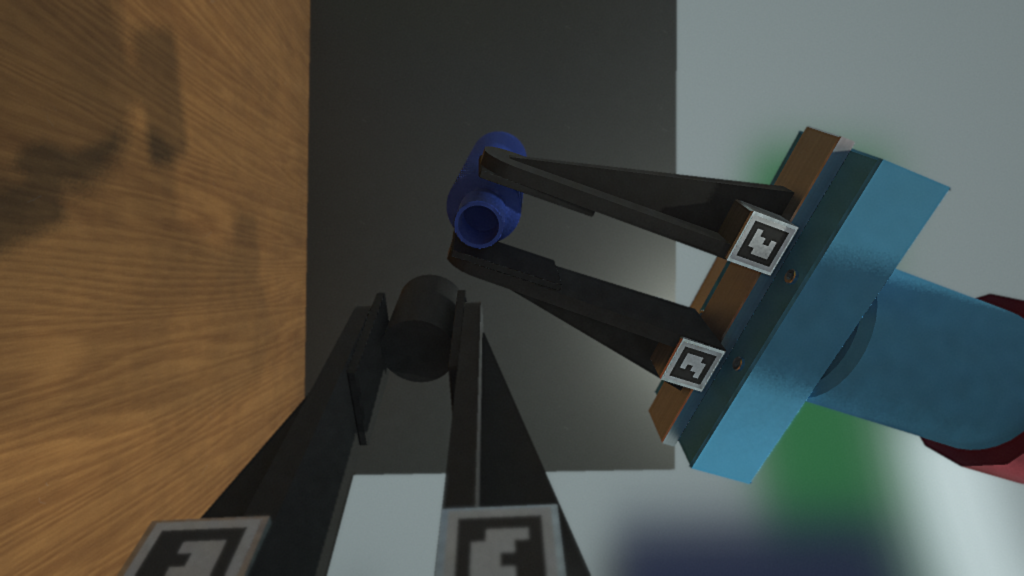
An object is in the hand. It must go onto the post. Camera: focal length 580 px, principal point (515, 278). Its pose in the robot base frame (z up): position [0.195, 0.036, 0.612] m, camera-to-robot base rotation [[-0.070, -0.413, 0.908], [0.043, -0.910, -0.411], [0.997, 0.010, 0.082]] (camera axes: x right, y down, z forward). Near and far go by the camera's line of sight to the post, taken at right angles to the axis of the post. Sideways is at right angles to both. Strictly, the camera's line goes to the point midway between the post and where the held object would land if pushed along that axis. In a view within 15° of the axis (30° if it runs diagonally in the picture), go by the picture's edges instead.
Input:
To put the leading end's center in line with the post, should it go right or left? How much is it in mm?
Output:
5.3 mm right
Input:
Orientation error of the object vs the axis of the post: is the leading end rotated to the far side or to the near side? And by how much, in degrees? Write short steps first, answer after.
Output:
Leading end at (432, 303)
20 mm back along its center line: (421, 340)
If it were straight, that would be at (419, 336)
The difference has a component of 2.9 px to the far side
At about 3.15 px/mm, that's 2.9 / 3.15 = 0.9 mm
Its tail end leans asin(0.9 / 20) = 3° that way, so its leading end points to the near side
Answer: 3° to the near side
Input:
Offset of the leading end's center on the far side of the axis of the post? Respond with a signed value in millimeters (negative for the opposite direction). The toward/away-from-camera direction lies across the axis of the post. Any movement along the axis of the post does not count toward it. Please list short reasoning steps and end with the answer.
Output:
Leading end at (432, 303), post at (478, 225)
Gap along the axis ≈ 8.6 mm
Pushed straight on, it lands at (436, 290)
Its miss has a component of 75.8 px to the far side
Scale that way ≈ 2.98 px/mm
Offset = 75.8 / 2.98 = 25.4 mm
Answer: +25.4
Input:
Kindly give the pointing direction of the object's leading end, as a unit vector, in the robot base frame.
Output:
[0.99, 0.06, 0.09]
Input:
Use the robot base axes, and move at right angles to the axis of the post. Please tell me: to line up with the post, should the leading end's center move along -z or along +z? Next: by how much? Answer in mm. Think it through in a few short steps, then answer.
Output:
Move right ≈ 5.3 mm, along [-0.11, -0.31, 0.95]
Move to the far side ≈ -25.5 mm, along [0.03, -0.95, -0.30]
z: 5.3 × 0.95 + -25.5 × -0.3 = 12.7 mm
Answer: 12.7 mm +z
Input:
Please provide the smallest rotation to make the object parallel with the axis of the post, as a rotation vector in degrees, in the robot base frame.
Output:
[0, -2, -3]
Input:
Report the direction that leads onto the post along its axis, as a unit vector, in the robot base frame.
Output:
[0.99, 0.00, 0.11]
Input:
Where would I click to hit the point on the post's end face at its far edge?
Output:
(470, 247)
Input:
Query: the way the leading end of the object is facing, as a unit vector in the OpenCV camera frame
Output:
[0.02, -0.46, 0.89]
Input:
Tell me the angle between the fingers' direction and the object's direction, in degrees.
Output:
3
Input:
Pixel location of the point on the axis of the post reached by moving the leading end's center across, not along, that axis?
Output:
(475, 235)
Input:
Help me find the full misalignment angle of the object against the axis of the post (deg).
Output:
4
